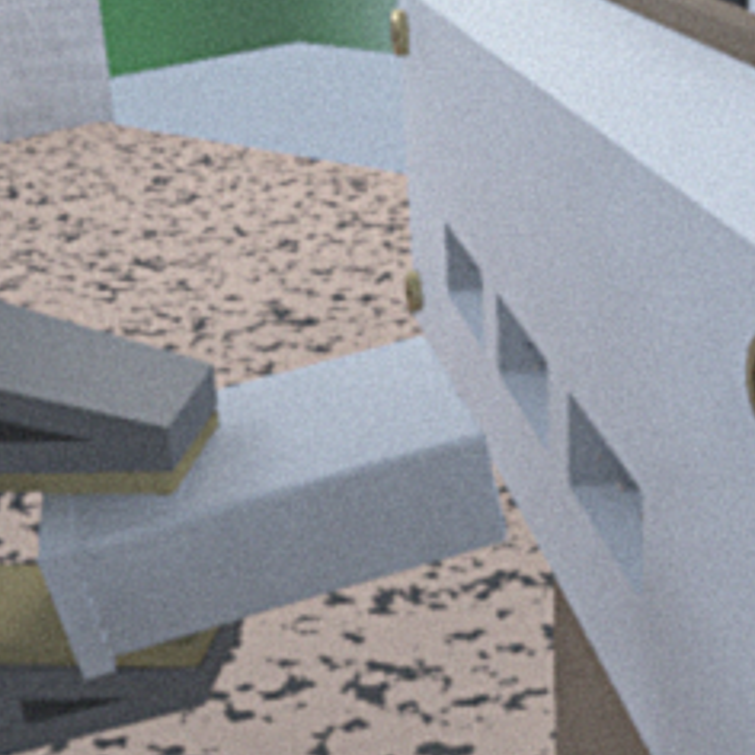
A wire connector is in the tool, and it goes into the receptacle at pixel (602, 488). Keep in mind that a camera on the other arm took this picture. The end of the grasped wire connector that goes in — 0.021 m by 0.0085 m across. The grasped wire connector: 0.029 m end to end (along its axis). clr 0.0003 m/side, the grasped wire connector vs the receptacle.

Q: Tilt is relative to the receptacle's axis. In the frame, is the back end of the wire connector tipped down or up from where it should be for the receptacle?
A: down
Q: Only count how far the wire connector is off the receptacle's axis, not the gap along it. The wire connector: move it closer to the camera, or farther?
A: Farther
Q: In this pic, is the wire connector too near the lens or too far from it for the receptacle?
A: Too near
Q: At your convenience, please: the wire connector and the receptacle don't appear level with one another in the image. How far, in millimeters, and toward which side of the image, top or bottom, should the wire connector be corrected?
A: Toward the bottom, 5.5 mm
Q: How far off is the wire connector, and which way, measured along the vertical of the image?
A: 5.5 mm toward the top
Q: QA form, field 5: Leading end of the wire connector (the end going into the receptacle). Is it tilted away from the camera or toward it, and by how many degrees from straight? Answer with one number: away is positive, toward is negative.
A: -3°
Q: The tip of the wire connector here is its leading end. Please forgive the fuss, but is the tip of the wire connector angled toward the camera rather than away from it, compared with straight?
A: Yes
